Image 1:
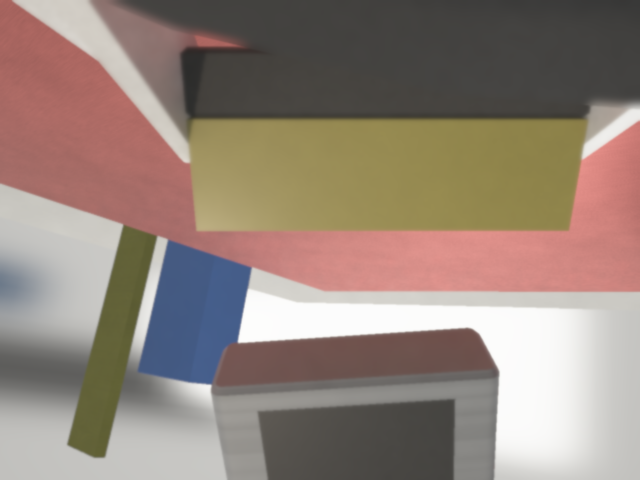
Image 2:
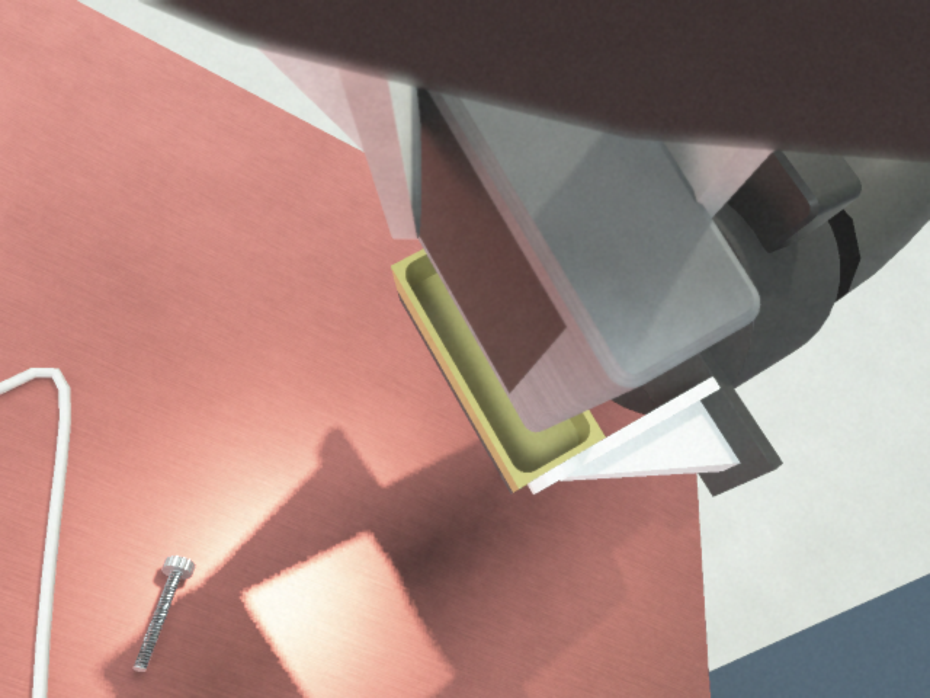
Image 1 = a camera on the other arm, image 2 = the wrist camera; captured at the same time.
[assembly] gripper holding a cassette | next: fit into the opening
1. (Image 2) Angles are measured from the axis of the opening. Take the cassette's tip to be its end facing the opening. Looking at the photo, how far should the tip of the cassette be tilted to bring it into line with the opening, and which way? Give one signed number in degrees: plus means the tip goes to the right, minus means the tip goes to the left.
2°
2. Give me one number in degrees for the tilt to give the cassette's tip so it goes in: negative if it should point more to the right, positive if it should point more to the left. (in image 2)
-2°
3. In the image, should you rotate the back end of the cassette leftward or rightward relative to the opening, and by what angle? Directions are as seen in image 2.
Leftward, 2°
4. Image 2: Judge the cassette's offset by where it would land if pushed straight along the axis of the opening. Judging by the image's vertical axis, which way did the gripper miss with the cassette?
Up
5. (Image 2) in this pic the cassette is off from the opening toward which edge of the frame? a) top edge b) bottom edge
a
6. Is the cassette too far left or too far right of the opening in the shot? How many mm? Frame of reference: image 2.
Left, 0.7 mm
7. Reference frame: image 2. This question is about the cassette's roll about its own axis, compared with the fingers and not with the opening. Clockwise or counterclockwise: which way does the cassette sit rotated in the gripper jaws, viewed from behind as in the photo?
Counterclockwise
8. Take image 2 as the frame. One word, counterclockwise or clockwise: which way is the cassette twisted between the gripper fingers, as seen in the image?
counterclockwise
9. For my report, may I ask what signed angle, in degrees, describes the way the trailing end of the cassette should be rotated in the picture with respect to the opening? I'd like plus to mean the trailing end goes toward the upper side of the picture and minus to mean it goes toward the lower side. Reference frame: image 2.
+4°
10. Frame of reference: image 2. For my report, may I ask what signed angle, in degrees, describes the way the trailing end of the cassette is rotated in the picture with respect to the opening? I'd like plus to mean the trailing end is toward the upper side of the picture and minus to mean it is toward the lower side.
-4°
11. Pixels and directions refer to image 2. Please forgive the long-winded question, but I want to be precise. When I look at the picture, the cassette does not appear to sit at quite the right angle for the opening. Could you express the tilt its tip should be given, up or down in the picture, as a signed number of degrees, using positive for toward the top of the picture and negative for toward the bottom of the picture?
-4°
